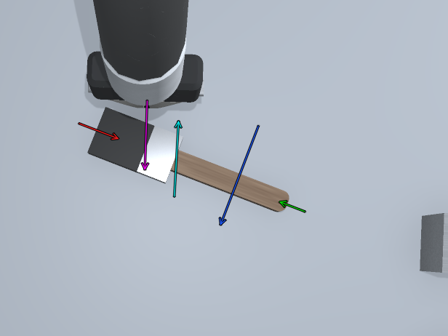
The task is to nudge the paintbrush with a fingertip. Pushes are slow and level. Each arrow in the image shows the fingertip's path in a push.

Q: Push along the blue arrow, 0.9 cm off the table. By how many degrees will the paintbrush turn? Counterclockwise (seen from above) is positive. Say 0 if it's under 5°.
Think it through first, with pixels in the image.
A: The push goes from (258, 125) to (220, 224).
In the image, it goes mostly down.
The center of mass is at (174, 160).
The push's line passes right of the center of mass.
Pushing down, right of the center of mass, turns it clockwise.
Answer: -32
